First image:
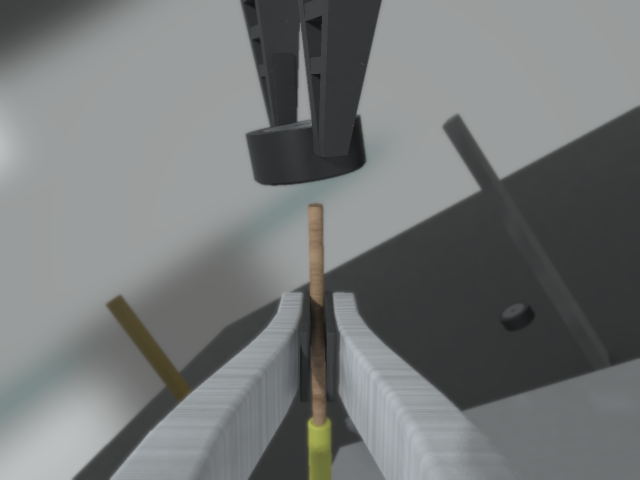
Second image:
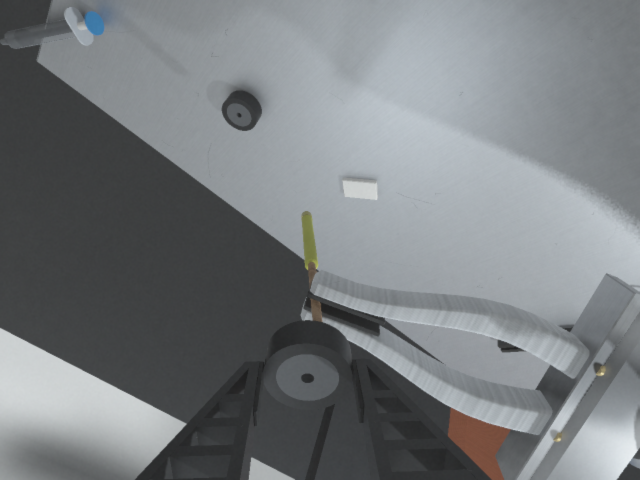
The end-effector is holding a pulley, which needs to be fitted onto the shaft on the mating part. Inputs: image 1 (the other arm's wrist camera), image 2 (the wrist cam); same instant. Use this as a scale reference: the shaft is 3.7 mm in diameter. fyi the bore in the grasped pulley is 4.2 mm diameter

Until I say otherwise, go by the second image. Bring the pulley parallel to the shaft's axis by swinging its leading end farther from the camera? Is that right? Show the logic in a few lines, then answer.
If it were straight, the pulley would be seen about 35° from end-on
It's seen about 42° from end-on
Its rear end leans 42 - 35 = 7° farther from the camera, so its leading end points closer to the camera
Answer: yes

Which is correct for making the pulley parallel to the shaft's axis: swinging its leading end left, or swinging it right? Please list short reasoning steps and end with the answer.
Leading end at [309, 351]
10 mm back along its center line: [307, 373]
If it were straight, that would be at [310, 370]
The difference has a component of 2.8 px left
At about 3.17 px/mm, that's 2.8 / 3.17 = 0.9 mm
Its rear end leans asin(0.9 / 10) = 5° that way, so its leading end points right
Answer: left

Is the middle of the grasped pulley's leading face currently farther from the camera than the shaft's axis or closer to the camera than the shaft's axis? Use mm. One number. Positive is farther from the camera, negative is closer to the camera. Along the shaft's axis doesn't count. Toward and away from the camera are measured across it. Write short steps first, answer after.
The second image: leading end at [309, 351], shaft at [319, 339]
The first image: leading end at [310, 172], shaft at [315, 205]
Let g be the gap along the axis, d the offset away from the second image's camera, and s the offset to the right in the second image
s ≈ -3.9 mm
In the second image it looks 3.6 mm out along the axis: 0.56 g + 0.83 d + 0.02 s = 3.6
In the first image it looks 8.1 mm out along the axis: 0.97 g - 0.1 d - 0.24 s = 8.1
Solving: g = 7.3 mm, d = -0.5 mm
Answer: -0.5

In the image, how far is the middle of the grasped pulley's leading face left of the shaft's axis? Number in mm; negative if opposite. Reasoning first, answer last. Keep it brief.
Leading end at [309, 351], shaft at [319, 339]
Gap along the axis ≈ 7.3 mm
Pushed straight on, it lands at [308, 339]
Its miss has a component of 11.0 px left
Scale that way ≈ 2.84 px/mm
Offset = 11.0 / 2.84 = 3.9 mm
Answer: +3.9
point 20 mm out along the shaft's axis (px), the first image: [314, 122]
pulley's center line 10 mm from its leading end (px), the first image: [304, 132]
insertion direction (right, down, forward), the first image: [0.02, 0.95, 0.32]
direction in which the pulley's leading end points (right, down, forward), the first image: [0.16, 0.95, 0.28]
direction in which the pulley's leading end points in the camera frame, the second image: [0.02, -0.47, 0.88]
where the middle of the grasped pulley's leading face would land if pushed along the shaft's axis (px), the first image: [311, 201]
